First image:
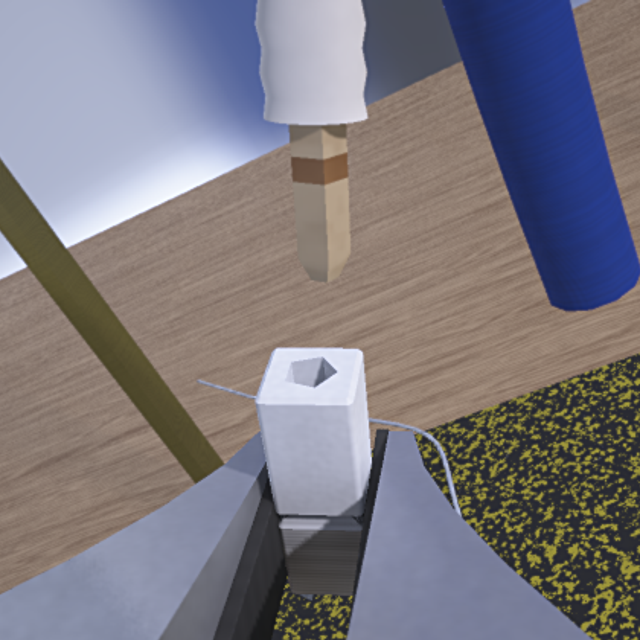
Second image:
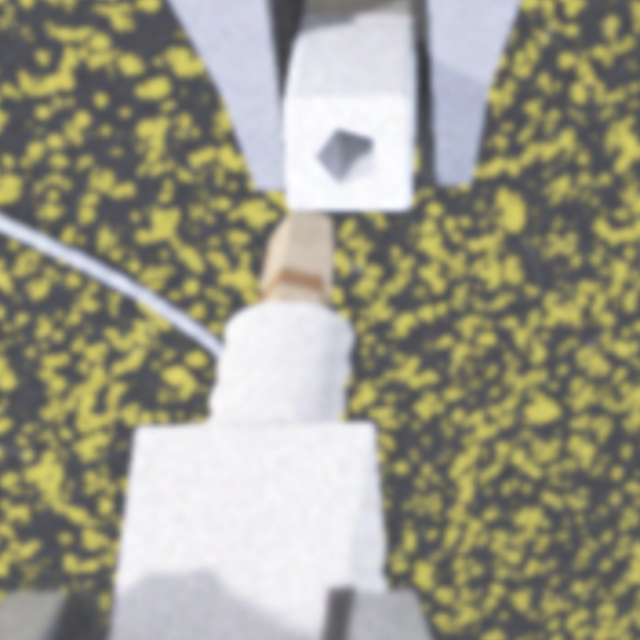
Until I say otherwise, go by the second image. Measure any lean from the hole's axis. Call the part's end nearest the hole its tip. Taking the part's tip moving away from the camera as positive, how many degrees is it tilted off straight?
-7°
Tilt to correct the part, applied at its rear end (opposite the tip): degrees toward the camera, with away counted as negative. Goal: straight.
7°
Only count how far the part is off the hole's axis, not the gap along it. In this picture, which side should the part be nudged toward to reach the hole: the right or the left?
It should be nudged toward the right.
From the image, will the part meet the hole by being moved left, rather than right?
No
